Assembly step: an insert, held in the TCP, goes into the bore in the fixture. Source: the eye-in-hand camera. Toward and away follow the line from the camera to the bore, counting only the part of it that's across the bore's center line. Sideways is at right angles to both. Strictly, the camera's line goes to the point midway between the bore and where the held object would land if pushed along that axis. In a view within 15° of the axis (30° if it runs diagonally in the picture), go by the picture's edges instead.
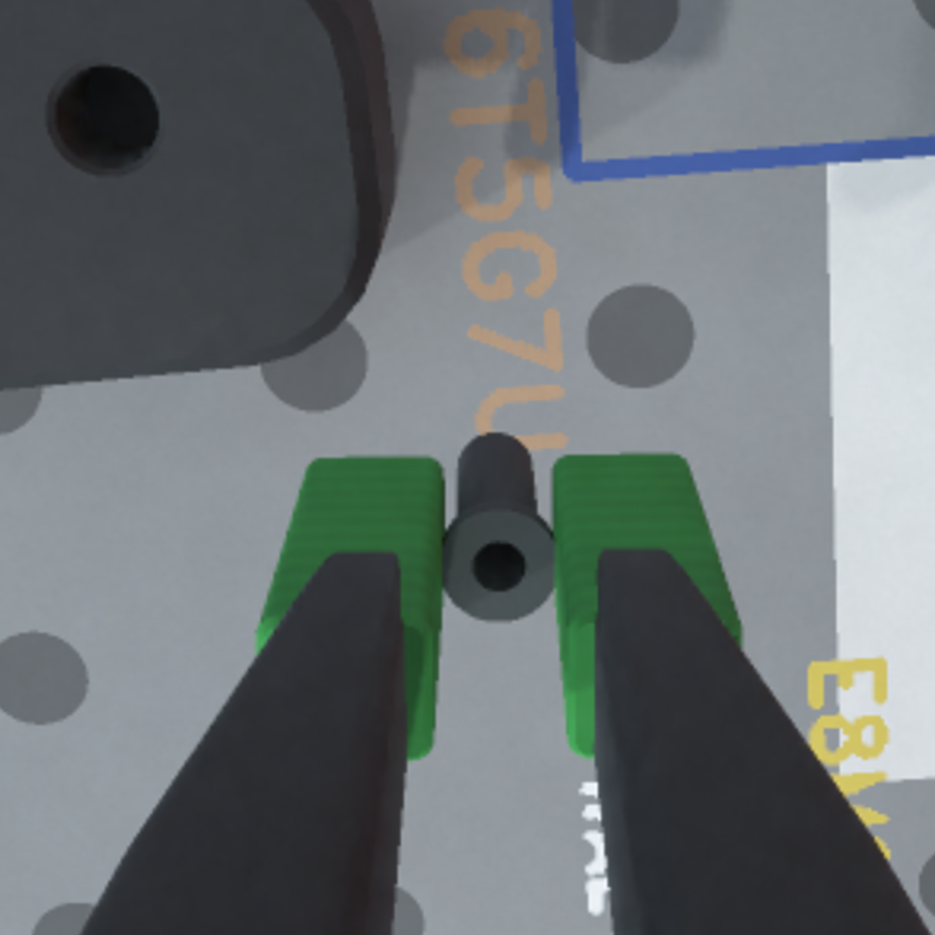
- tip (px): [495, 468]
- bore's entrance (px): [105, 118]
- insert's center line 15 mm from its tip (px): [497, 539]
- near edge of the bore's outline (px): [124, 71]
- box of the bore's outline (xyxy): [53, 66, 157, 169]
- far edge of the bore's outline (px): [87, 165]
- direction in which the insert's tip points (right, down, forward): [-0.02, -0.22, 0.97]
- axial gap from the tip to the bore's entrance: 1.6 mm

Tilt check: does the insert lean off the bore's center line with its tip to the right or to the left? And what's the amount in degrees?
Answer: 0.0 degrees

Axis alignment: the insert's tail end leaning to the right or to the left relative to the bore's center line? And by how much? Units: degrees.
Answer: 0.0 degrees

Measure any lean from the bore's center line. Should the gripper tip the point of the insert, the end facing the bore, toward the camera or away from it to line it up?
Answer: Toward the camera

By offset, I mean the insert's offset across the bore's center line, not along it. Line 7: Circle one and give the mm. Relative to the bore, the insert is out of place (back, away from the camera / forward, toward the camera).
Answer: Back, away from the camera, 13.7 mm

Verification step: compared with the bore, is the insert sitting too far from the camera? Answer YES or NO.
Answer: YES
